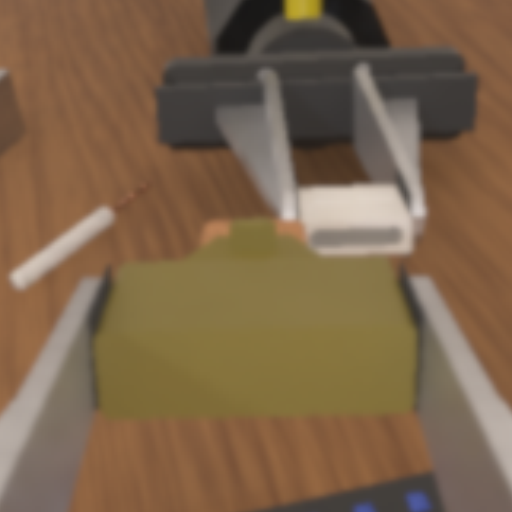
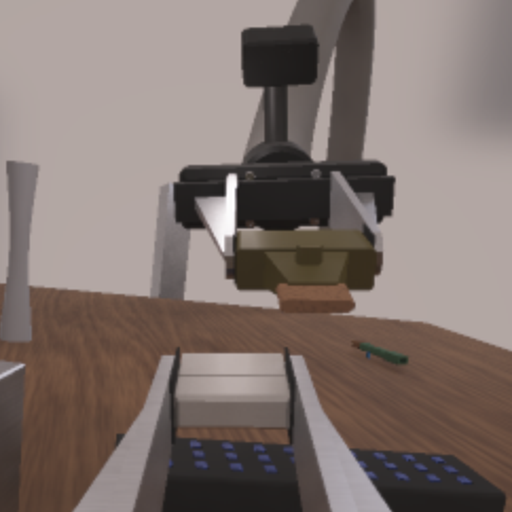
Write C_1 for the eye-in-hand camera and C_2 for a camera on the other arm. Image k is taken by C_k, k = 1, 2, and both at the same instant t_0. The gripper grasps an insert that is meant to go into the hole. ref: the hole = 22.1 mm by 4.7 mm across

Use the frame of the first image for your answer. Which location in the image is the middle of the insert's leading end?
x=254, y=228
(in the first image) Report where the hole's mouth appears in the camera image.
x=356, y=237
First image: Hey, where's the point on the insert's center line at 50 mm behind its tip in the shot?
x=254, y=324
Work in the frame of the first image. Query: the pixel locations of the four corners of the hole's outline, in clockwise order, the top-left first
x=309, y=229, x=403, y=226, x=402, y=245, x=309, y=248
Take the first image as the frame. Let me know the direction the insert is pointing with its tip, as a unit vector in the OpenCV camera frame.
[0.04, -0.38, 0.93]
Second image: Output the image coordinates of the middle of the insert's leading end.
x=317, y=306
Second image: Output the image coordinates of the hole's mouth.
x=232, y=368
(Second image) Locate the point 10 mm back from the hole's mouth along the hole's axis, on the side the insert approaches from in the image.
x=232, y=354
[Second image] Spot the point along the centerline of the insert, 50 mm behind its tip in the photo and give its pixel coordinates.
x=302, y=261
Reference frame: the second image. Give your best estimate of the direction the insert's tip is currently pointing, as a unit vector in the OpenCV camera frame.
[-0.03, 0.42, -0.91]
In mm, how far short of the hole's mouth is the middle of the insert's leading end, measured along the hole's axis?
20.5 mm
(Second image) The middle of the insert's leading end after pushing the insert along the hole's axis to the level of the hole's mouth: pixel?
x=327, y=330
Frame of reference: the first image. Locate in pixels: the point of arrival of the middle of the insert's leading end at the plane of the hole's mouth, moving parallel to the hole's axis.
x=252, y=198
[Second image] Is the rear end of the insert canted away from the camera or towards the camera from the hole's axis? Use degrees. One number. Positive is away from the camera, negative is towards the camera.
-2
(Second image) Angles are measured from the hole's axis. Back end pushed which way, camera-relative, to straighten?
Away from the camera.
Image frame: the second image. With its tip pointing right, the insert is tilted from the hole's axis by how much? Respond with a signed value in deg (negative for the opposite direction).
-1
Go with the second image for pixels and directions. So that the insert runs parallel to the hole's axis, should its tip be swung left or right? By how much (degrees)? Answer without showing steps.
Right, 1 degree
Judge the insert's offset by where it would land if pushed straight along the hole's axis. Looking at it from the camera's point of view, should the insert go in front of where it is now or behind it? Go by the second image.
behind
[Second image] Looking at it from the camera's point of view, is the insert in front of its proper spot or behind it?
front
